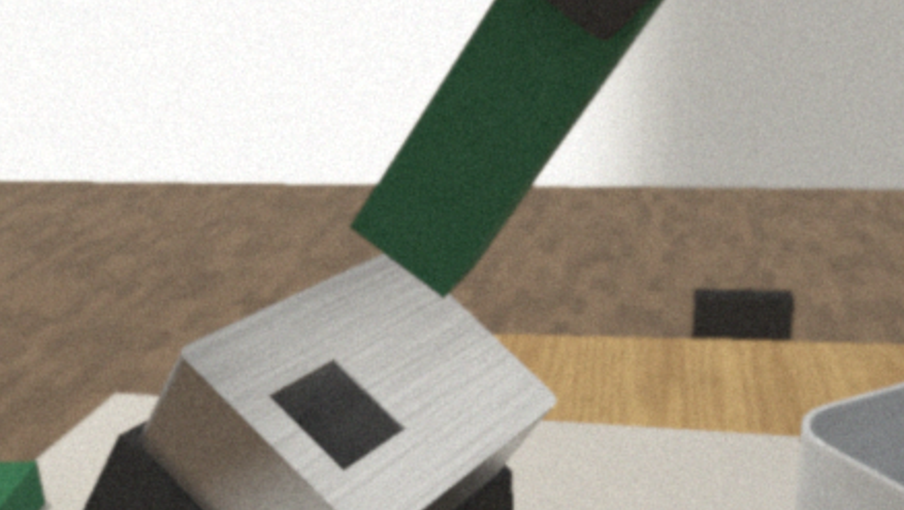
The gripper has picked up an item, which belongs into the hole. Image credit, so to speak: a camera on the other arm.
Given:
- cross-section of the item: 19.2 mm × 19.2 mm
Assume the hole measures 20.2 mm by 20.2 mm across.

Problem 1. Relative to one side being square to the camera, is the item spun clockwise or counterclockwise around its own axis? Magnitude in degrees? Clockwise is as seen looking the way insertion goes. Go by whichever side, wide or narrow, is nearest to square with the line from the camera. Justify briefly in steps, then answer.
Across its leading end, its midline runs from (369, 213) to (459, 282)
Square to the camera, that would run from (367, 215) to (461, 280)
So it's rolled about 7° clockwise
Final answer: 7° clockwise
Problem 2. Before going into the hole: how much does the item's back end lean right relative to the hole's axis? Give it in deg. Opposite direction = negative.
1
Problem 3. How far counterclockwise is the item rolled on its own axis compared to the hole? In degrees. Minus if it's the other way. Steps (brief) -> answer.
Across its leading end, its midline runs from (369, 213) to (459, 282)
Matched to the hole, that would run from (373, 212) to (455, 285)
So it's rolled about 12° counterclockwise
Final answer: 12
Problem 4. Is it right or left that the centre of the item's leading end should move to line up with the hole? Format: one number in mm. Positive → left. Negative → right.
-4.6
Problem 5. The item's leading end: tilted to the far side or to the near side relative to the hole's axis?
Near side
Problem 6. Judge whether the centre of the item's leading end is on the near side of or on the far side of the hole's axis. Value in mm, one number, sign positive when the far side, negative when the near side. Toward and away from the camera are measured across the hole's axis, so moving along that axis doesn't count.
-5.0
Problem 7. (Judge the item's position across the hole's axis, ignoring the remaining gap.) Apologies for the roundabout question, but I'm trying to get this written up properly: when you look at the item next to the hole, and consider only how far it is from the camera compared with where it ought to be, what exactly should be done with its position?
Move it farther from the camera
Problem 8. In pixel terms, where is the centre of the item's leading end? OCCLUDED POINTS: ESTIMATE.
(414, 248)
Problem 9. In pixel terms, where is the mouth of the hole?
(339, 412)
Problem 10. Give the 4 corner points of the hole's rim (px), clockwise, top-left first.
(270, 396), (334, 360), (404, 428), (344, 469)
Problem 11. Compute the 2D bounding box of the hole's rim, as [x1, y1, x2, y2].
[270, 360, 404, 469]
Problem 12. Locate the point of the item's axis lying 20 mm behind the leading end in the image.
(478, 153)
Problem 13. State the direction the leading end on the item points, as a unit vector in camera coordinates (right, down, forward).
[-0.55, 0.70, 0.45]
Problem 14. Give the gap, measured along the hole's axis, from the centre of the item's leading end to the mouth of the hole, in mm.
45.5
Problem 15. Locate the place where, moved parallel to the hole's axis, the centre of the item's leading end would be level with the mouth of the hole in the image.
(309, 415)
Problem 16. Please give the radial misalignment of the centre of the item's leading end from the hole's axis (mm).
6.8
